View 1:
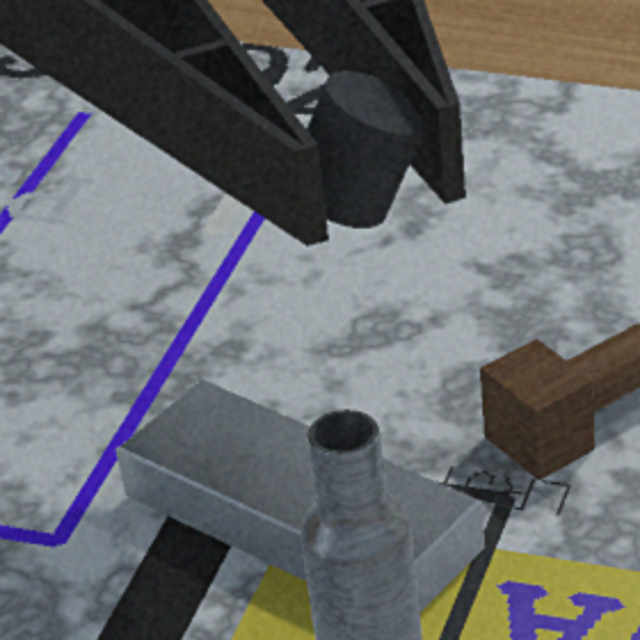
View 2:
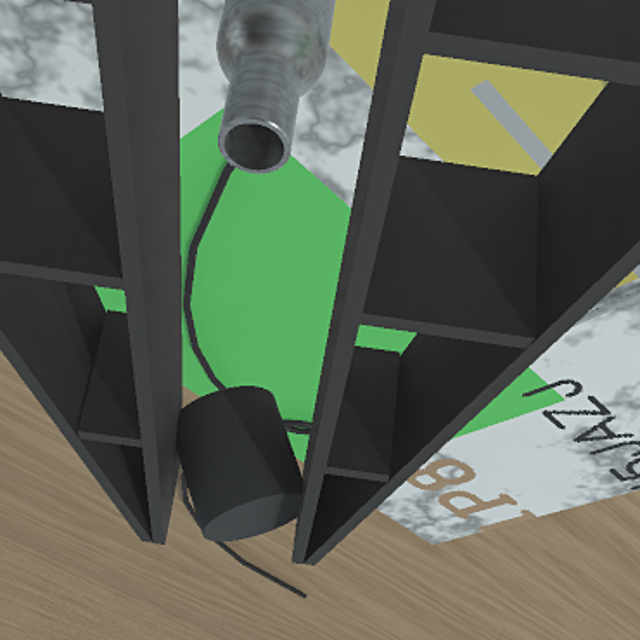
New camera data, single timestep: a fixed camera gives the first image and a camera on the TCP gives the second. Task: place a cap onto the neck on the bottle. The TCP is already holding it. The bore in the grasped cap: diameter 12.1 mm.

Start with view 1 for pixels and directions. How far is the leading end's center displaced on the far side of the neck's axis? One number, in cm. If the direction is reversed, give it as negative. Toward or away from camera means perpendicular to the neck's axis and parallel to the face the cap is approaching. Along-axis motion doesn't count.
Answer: -0.33
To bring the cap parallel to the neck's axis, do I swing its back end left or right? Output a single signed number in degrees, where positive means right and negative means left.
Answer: -26
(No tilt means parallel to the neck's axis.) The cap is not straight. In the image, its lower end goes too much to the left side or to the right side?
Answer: left
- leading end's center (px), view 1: (336, 198)
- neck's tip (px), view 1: (343, 431)
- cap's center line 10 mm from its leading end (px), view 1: (361, 138)
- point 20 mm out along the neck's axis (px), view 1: (330, 329)
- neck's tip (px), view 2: (254, 147)
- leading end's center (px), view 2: (222, 412)
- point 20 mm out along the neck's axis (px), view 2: (235, 248)
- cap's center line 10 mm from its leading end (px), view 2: (243, 478)
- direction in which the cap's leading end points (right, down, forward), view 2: [-0.31, -0.90, 0.31]
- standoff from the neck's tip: 4.52 cm
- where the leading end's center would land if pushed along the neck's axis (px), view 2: (264, 168)
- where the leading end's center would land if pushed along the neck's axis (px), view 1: (364, 442)
